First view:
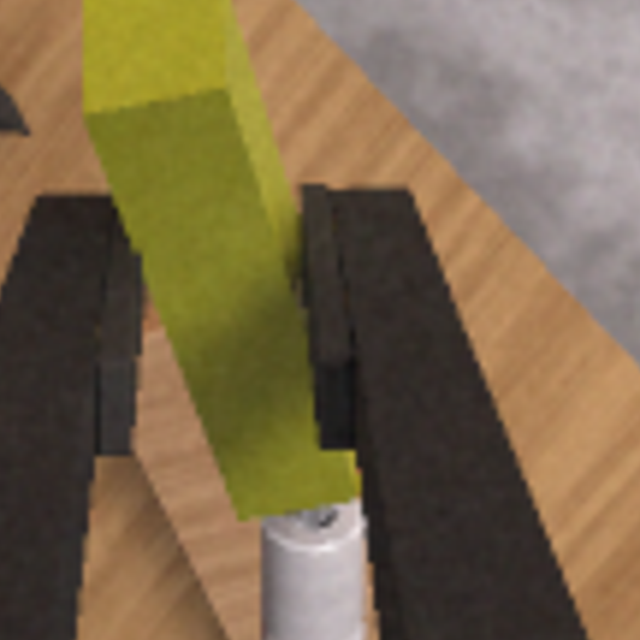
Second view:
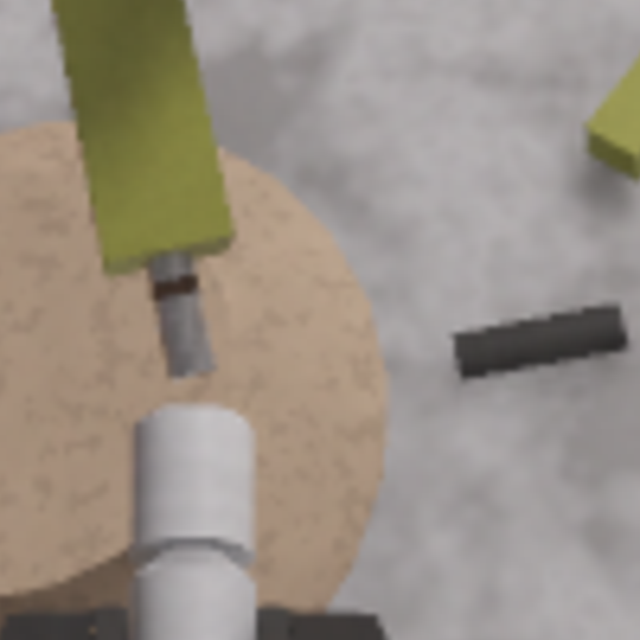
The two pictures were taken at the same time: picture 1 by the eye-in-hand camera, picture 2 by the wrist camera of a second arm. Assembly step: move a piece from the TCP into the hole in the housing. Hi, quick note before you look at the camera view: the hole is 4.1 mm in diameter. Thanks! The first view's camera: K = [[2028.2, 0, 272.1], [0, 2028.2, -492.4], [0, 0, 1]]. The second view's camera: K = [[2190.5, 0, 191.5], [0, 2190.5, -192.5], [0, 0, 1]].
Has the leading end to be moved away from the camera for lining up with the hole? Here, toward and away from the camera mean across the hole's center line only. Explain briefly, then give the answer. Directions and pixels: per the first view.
The first view: leading end at (314,504), hole at (312,510)
The second view: leading end at (192,375), hole at (192,426)
Let g be the gap along the axis, d the offset away from the first view's camera, and s the offset to the right in the first view
s ≈ 0.2 mm
In the first view it looks 0.4 mm out along the axis: 0.77 g + 0.64 d = 0.4
In the second view it looks 3.6 mm out along the axis: 0.93 g - 0.38 d + 0.02 s = 3.6
Solving: g = 2.8 mm, d = -2.7 mm
Final answer: Yes
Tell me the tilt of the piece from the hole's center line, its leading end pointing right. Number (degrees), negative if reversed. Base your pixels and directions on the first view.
11
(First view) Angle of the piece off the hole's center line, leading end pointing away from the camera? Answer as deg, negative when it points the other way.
21
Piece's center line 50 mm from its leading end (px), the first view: (176,104)
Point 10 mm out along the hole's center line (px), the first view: (312,405)
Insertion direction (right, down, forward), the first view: [0.00, 0.97, 0.23]
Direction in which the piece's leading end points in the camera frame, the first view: [0.20, 0.81, 0.55]
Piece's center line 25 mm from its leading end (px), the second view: (124,44)
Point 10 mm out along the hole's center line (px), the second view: (192,300)
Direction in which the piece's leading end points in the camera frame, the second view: [0.21, 0.93, -0.30]
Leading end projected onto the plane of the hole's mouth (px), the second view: (192,412)
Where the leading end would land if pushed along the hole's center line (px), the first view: (314,533)
